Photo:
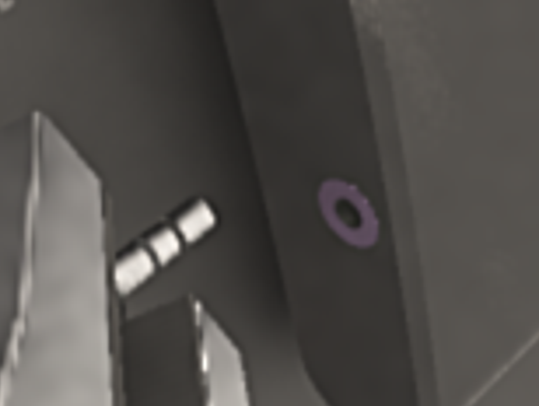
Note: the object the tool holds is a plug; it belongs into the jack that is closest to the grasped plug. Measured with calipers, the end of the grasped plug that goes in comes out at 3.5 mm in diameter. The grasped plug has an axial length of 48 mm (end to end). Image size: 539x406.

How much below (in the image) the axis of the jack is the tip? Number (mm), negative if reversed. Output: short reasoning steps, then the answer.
Tip at [202, 210], jack at [348, 213]
Gap along the axis ≈ 13.6 mm
Pushed straight in, it lands at [299, 140]
Its miss has a component of 87.3 px up in the image
Scale that way ≈ 10.1 px/mm
Offset = 87.3 / 10.1 = 8.6 mm
Answer: -8.6
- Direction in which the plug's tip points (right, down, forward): [0.73, -0.53, 0.43]
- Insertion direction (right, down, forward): [0.77, -0.52, 0.37]
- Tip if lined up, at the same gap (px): [254, 287]
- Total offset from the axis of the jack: 8.7 mm
